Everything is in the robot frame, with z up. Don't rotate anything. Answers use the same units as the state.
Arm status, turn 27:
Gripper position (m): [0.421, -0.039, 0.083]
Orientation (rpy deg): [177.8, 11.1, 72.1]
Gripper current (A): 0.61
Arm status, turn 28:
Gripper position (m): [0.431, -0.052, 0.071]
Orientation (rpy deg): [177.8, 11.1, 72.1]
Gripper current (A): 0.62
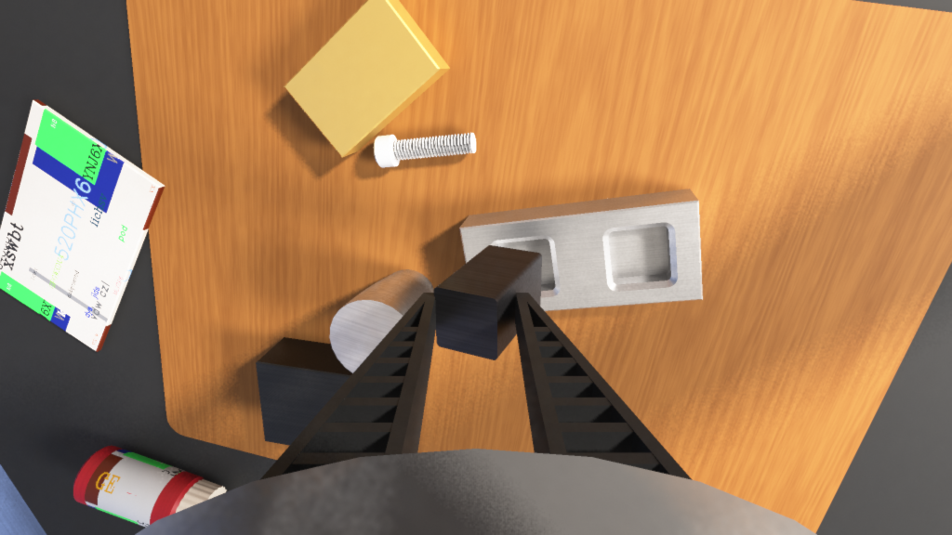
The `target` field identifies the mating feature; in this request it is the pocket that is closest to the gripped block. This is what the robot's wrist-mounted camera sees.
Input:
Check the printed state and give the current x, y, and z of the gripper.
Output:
[0.431, -0.052, 0.071]
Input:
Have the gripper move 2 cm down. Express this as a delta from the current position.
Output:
[0.000, 0.000, -0.020]
